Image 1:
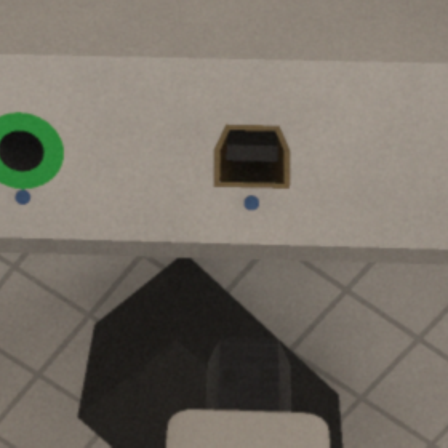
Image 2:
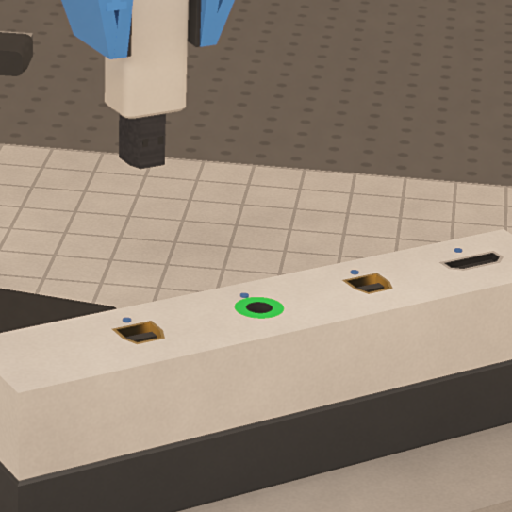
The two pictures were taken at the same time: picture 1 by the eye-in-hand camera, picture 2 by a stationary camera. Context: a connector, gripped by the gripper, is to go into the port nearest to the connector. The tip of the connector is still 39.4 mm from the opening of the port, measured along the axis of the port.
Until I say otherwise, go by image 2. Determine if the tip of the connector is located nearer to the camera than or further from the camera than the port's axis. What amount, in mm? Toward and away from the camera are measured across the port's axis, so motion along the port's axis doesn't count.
0.1 mm nearer
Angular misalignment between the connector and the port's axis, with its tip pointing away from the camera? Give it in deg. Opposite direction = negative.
+0.2
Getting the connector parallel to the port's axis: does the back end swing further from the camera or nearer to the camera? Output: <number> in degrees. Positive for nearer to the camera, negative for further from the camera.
-0.2
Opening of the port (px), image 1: (252, 156)
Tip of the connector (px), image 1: (248, 367)
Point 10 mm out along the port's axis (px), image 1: (251, 201)
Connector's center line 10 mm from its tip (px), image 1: (247, 441)
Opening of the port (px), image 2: (141, 333)
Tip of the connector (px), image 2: (144, 161)
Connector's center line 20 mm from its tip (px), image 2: (145, 69)
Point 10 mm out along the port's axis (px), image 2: (141, 290)
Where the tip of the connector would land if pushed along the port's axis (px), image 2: (141, 333)
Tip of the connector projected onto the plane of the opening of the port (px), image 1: (252, 156)
